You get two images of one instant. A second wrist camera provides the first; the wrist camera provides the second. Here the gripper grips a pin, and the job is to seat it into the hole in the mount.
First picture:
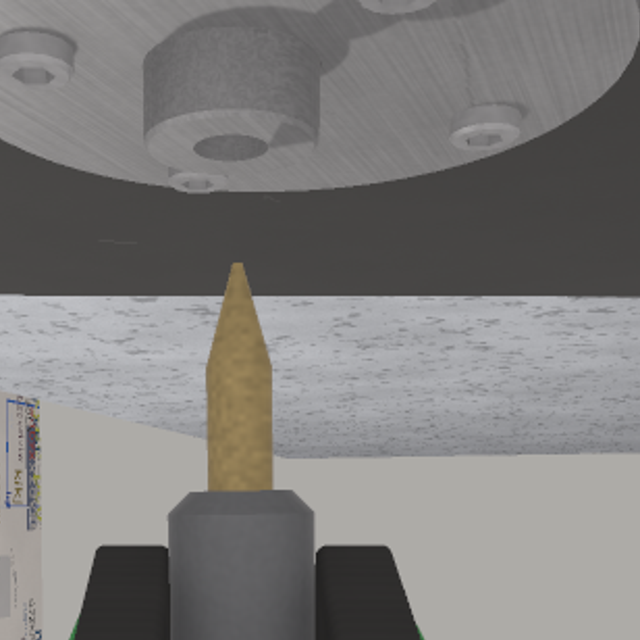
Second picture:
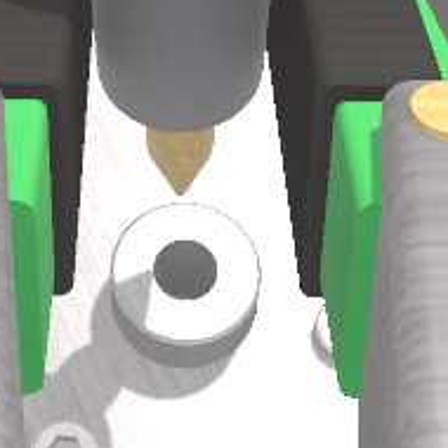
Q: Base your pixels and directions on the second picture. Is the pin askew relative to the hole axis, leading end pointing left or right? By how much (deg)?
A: Right, 1 degree
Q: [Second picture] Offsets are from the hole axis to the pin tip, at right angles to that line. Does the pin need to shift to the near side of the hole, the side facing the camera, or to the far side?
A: near
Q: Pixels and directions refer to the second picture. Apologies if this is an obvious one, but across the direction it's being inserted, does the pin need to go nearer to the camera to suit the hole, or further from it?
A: nearer
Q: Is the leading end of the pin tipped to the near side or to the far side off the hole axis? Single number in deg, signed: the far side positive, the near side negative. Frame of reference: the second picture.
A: -1
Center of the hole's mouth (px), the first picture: (230, 148)
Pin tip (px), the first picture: (237, 263)
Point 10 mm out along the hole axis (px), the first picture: (230, 271)
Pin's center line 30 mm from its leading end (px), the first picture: (242, 602)
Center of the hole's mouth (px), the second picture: (185, 269)
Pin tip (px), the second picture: (180, 192)
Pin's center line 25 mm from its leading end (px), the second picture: (180, 37)
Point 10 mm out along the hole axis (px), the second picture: (188, 223)
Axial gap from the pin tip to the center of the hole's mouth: 8.4 mm
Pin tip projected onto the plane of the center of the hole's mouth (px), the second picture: (178, 232)
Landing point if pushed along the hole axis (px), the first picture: (237, 164)
